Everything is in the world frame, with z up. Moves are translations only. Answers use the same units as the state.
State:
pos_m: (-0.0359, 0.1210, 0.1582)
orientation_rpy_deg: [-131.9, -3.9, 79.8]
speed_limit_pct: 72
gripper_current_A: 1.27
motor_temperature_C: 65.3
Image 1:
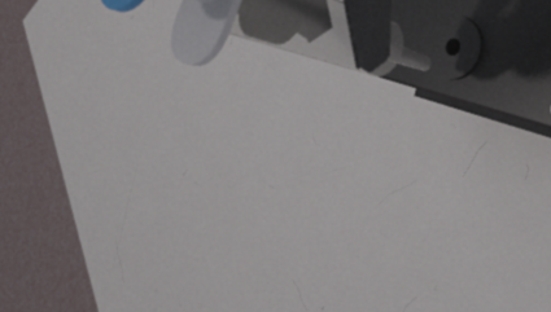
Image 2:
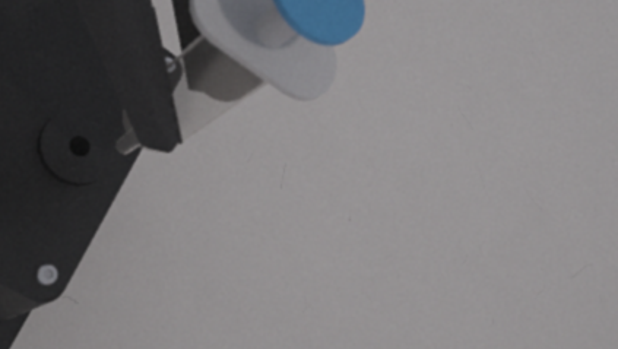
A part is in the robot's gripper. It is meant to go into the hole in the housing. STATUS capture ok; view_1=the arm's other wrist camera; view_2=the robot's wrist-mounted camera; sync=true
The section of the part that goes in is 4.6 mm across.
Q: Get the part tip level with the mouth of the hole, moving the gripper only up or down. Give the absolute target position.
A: (-0.0359, 0.1210, 0.1477)
